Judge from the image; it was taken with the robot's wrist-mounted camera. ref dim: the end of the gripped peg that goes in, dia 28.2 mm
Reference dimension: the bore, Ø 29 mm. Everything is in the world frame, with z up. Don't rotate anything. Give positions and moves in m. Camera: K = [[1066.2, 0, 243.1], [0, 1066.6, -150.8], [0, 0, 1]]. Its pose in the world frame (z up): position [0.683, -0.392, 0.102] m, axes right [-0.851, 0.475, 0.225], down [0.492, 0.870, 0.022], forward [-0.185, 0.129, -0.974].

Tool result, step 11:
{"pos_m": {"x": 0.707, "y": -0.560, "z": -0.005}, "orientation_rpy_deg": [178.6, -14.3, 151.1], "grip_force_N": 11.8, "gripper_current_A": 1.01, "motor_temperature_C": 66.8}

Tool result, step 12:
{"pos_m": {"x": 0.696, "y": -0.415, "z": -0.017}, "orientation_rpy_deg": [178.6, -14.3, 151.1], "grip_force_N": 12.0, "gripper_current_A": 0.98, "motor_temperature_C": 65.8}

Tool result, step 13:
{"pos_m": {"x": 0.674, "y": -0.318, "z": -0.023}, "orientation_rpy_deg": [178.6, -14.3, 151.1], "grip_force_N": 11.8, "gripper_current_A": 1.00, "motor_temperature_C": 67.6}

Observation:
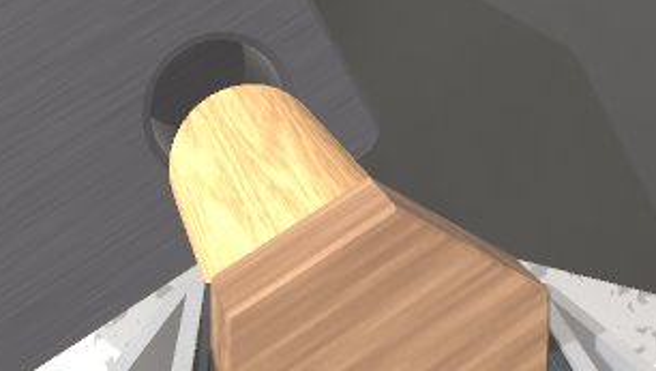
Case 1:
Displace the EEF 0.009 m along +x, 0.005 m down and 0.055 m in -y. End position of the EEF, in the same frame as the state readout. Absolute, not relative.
{"x": 0.683, "y": -0.373, "z": -0.028}
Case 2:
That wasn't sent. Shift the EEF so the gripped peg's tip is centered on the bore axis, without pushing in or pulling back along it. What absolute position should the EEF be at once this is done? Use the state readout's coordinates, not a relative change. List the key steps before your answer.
Now at {"x": 0.674, "y": -0.318, "z": -0.023}
Move by {"x": -0.002, "y": 0.001, "z": 0.000}
x: 0.674 - 0.002 = 0.672
y: -0.318 + 0.001 = -0.317
z: -0.023 + 0.000 = -0.023
Final answer: {"x": 0.672, "y": -0.317, "z": -0.023}
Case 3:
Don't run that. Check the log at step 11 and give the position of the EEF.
{"x": 0.707, "y": -0.560, "z": -0.005}
